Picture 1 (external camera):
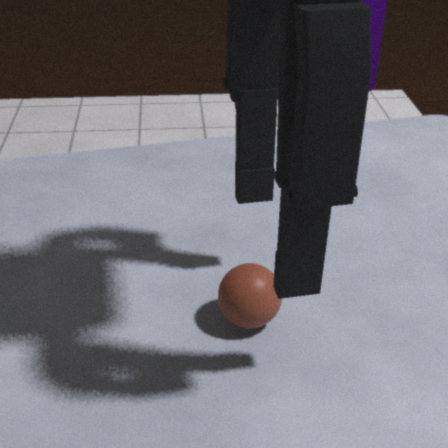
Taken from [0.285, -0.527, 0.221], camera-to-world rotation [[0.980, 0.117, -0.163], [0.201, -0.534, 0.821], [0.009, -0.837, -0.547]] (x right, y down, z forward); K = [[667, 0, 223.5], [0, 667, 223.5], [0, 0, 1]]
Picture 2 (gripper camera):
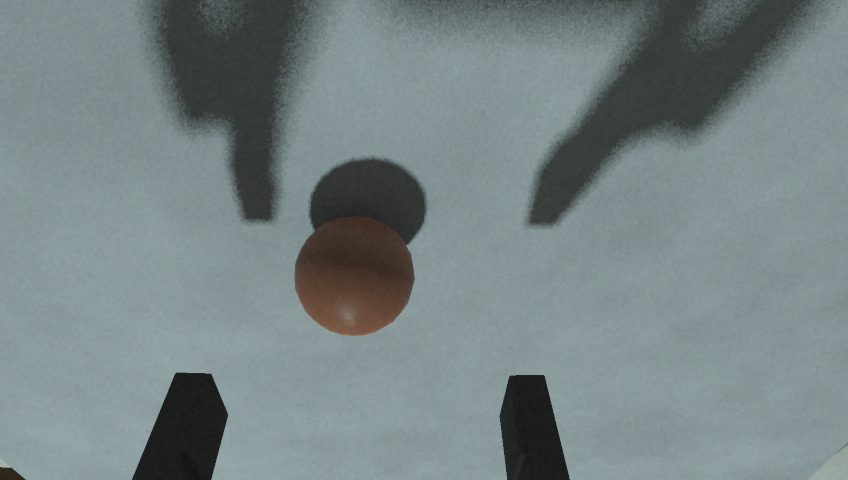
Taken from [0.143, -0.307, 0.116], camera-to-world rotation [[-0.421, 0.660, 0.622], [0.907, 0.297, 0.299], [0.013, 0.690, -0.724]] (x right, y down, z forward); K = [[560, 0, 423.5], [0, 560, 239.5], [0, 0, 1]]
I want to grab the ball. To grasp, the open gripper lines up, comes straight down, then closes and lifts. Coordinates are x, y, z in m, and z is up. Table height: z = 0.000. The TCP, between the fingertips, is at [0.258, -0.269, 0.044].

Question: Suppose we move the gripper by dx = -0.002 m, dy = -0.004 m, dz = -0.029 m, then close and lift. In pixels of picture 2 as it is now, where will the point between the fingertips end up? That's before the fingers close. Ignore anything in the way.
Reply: [358, 295]

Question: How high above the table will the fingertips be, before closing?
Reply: 0.016 m

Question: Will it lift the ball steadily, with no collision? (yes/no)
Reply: yes
